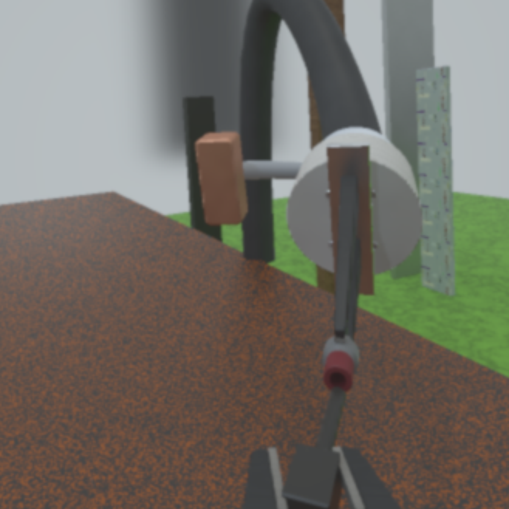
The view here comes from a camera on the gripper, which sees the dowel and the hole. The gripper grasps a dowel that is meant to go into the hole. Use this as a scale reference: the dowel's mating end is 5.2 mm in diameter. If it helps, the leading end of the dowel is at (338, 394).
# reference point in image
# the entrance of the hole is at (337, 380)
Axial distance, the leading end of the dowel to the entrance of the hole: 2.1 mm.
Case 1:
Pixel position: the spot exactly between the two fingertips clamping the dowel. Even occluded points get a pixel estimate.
(304, 453)
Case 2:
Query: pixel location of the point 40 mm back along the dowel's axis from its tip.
(316, 480)
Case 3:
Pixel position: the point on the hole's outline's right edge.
(346, 382)
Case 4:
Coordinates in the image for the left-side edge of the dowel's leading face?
(330, 391)
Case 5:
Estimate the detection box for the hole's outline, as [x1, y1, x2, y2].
[329, 371, 346, 388]
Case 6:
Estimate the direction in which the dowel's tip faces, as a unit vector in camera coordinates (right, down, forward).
[0.40, -0.11, 0.91]
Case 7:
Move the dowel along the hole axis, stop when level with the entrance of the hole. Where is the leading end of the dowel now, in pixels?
(338, 391)
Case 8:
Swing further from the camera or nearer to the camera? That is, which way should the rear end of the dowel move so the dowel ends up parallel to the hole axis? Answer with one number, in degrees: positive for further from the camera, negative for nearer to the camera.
-4
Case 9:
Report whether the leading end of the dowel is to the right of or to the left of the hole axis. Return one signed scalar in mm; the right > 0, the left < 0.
1
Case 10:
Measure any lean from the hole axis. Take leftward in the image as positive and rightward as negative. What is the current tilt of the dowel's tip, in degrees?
-4°
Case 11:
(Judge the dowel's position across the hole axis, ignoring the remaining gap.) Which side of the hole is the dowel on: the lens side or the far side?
the far side
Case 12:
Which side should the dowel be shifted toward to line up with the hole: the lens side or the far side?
the lens side
